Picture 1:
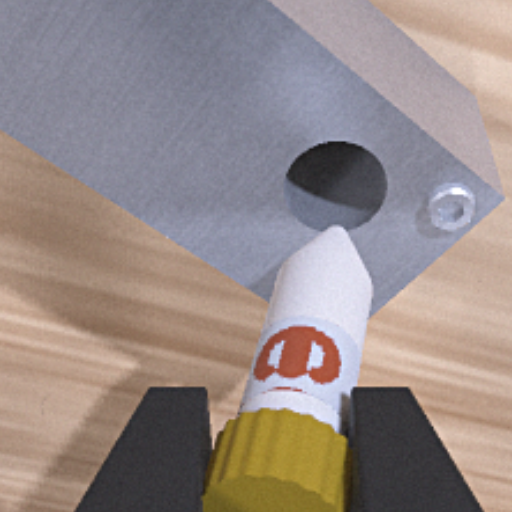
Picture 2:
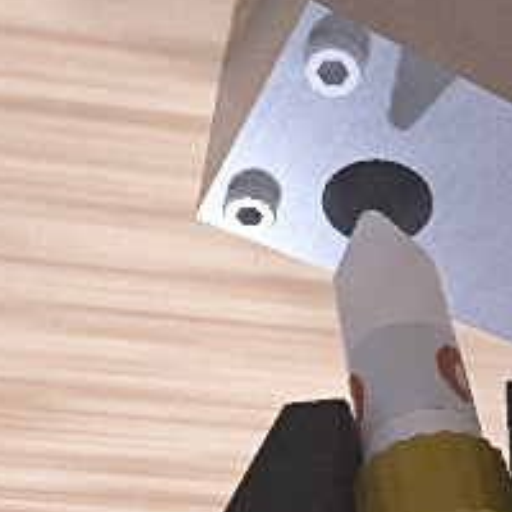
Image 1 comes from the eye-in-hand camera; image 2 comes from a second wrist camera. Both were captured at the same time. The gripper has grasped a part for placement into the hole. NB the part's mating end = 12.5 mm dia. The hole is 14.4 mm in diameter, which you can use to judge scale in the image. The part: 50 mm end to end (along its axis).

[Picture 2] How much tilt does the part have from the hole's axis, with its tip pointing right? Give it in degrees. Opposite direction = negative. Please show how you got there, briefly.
Tip at (371, 220)
30 mm back along its center line: (412, 402)
If it were straight, that would be at (364, 414)
The difference has a component of 47.1 px right
At about 9.4 px/mm, that's 47.1 / 9.4 = 5.0 mm
Its tail end leans asin(5.0 / 30) = 10° that way, so its tip points left
Final answer: -10

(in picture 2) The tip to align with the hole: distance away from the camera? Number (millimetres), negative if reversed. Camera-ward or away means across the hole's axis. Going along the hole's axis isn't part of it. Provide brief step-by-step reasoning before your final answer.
Picture 2: tip at (371, 220), hole at (377, 204)
Picture 1: tip at (336, 235), hole at (335, 188)
Let g be the gap along the axis, d the offset away from picture 2's camera, and s the offset to the right in picture 2
s ≈ -0.7 mm
In picture 2 it looks 2.0 mm out along the axis: 0.66 g + 0.75 d = 2.0
In picture 1 it looks 6.1 mm out along the axis: 0.53 g - 0.8 d - 0.28 s = 6.1
Solving: g = 6.5 mm, d = -3.1 mm
Final answer: 3.1

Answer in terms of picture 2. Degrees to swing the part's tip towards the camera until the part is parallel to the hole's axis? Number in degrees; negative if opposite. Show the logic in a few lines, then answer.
If it were straight, the part would be seen about 43° from end-on
It's seen about 40° from end-on
Its tail end leans 43 - 40 = 3° towards the camera, so its tip points away from the camera
Final answer: 3

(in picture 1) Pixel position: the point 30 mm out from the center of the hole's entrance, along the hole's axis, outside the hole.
(345, 330)

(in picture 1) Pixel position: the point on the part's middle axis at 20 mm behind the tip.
(314, 332)

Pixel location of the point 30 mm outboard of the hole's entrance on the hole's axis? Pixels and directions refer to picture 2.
(372, 385)

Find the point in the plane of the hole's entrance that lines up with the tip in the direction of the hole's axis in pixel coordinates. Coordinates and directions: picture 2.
(372, 185)

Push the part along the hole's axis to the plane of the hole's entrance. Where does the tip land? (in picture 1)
(334, 208)
